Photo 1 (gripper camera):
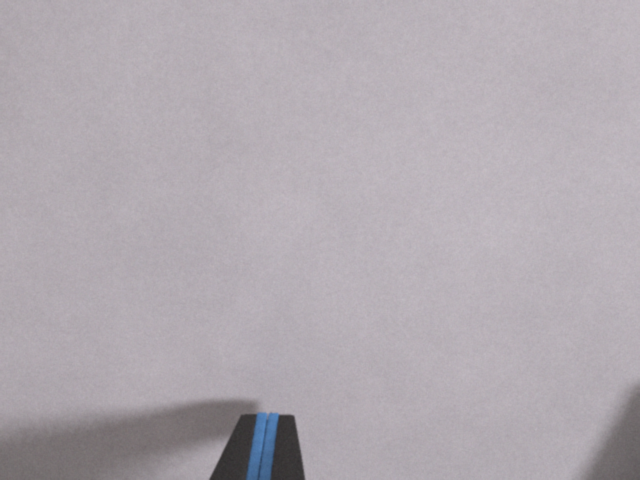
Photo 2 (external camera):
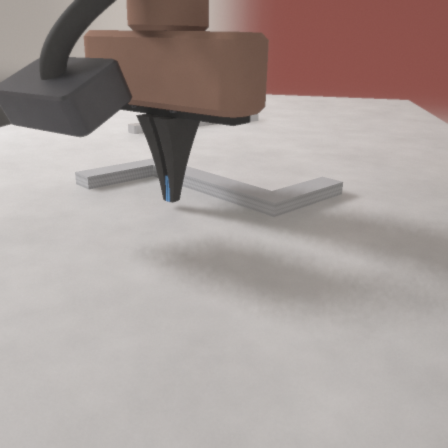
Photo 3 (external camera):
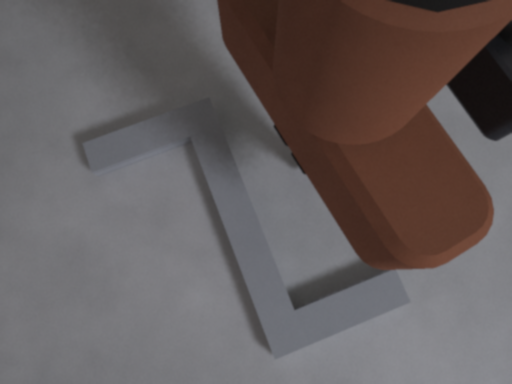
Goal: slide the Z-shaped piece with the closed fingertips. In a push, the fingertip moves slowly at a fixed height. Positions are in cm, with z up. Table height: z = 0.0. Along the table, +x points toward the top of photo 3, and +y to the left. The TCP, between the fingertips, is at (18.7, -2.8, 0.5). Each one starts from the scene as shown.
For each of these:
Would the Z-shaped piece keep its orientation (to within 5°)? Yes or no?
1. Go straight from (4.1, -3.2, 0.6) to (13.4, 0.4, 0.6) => Yes
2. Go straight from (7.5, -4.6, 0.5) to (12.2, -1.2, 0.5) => Yes
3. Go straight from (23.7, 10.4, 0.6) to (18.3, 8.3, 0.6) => No
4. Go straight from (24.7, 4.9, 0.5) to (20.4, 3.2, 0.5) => Yes
